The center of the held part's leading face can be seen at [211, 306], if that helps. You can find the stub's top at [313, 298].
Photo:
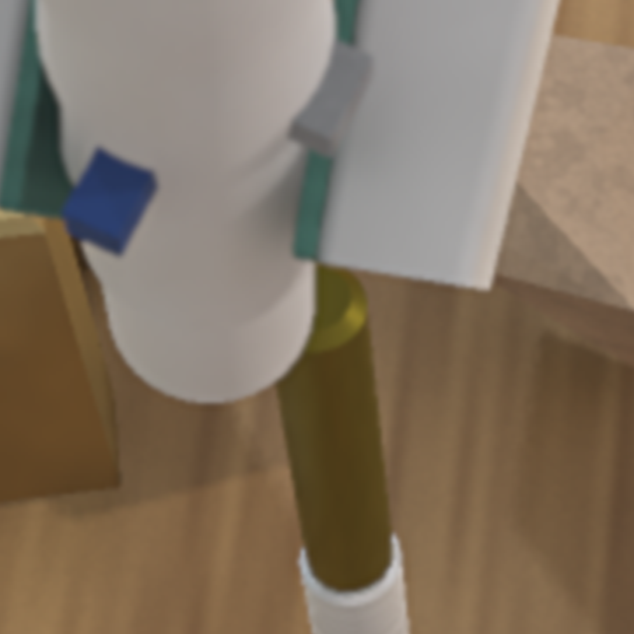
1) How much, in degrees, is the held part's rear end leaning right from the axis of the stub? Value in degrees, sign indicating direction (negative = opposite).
2
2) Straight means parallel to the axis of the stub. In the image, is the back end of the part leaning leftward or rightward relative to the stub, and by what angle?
Rightward, 2°
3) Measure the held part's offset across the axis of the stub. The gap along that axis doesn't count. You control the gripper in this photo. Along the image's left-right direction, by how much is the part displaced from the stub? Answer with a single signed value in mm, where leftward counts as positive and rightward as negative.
+7 mm
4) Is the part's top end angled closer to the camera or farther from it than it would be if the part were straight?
It's angled closer to the camera.
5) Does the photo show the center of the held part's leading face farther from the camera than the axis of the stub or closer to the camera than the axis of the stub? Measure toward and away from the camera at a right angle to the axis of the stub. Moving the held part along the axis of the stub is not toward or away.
closer
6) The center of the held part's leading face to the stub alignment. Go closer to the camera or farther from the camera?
farther
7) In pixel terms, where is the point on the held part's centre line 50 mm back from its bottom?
[186, 20]
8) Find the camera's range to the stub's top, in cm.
20.8 cm
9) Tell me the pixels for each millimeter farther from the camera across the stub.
12.0
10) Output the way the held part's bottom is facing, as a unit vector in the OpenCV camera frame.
[-0.10, 0.29, 0.95]
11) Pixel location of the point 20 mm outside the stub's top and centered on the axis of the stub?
[293, 152]
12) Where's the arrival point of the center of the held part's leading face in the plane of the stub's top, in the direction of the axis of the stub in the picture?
[221, 357]
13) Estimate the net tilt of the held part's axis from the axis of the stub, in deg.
12°
